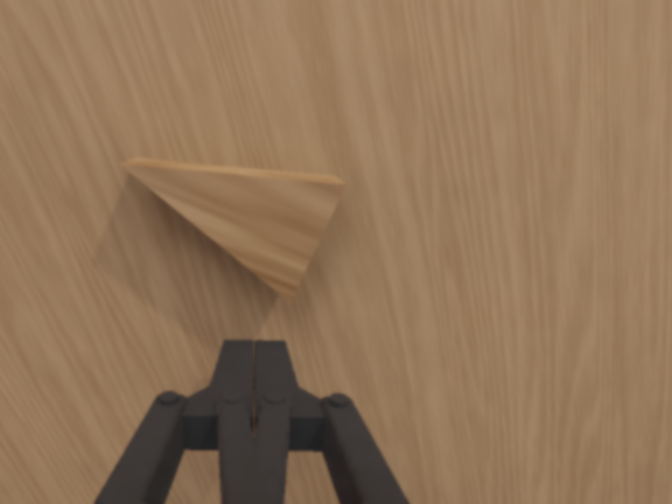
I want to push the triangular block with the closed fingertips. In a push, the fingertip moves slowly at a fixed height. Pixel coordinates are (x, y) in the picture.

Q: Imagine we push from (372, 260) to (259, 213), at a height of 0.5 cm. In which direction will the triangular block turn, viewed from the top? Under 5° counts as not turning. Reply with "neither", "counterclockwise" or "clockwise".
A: neither
